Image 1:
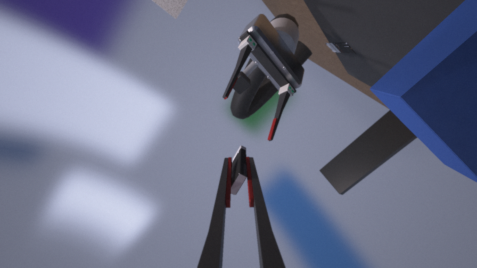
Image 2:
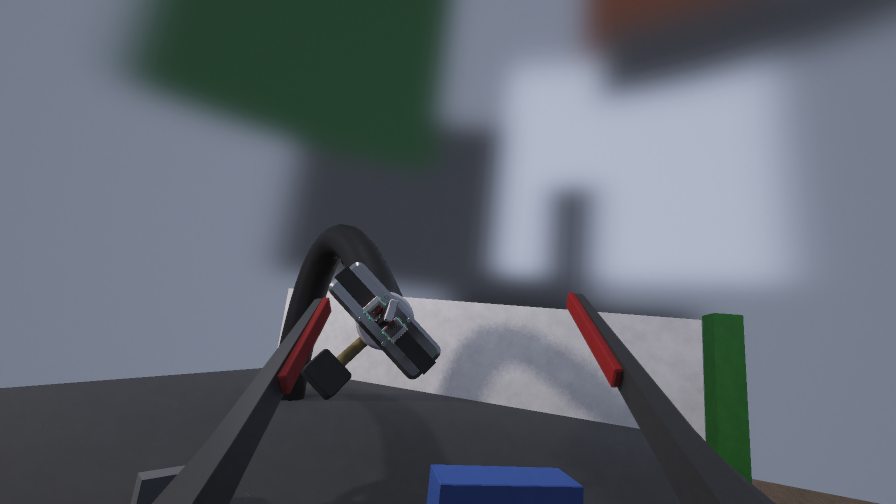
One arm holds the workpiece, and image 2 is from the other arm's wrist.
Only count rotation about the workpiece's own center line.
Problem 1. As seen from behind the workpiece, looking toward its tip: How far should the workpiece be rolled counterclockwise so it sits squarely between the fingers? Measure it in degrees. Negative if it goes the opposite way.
29
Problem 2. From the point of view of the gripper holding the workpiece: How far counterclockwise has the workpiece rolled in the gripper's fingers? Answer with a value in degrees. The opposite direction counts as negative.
-29
